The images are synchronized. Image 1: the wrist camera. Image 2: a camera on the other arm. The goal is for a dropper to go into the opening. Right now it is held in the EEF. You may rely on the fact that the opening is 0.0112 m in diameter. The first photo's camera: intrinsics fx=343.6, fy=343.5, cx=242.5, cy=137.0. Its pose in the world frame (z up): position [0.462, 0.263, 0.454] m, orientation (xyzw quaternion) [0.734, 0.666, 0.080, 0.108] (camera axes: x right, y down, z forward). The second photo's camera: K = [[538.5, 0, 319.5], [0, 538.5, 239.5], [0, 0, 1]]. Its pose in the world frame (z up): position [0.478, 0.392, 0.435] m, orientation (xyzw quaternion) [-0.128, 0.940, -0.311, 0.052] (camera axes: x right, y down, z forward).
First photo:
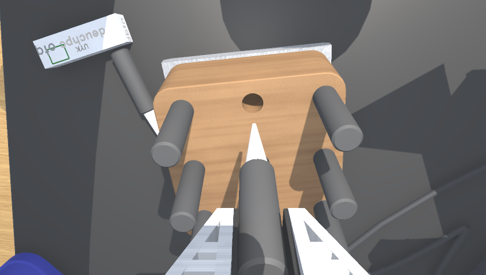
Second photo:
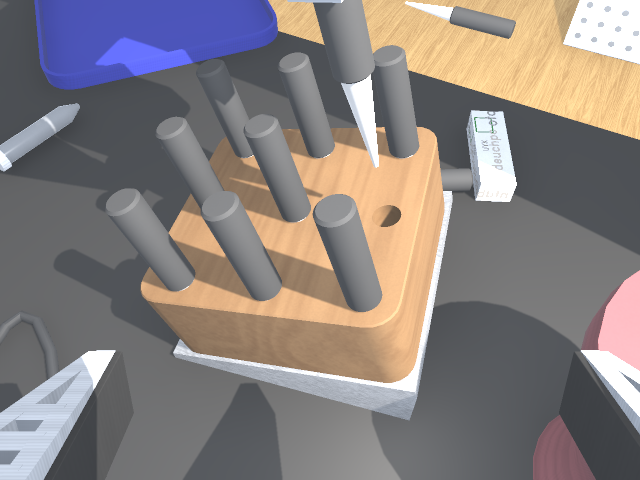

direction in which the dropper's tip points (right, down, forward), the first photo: [0.00, -0.49, 0.87]
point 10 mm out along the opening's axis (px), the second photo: [382, 197]
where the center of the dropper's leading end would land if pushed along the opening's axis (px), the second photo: [388, 216]
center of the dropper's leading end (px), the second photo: [376, 165]

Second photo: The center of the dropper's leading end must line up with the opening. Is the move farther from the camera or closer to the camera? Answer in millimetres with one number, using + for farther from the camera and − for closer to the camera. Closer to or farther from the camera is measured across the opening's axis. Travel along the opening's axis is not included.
0
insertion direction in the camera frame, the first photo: [0.00, -0.49, 0.87]
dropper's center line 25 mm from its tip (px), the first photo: [255, 154]
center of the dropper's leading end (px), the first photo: [254, 124]
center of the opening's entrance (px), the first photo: [252, 103]
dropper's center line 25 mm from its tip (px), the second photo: [362, 106]
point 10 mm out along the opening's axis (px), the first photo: [253, 111]
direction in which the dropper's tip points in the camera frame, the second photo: [0.25, 0.63, 0.73]
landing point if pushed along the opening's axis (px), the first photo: [252, 101]
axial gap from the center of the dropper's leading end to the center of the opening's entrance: 26 mm
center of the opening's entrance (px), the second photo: [386, 215]

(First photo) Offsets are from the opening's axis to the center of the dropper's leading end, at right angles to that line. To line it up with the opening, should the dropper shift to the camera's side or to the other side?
the other side
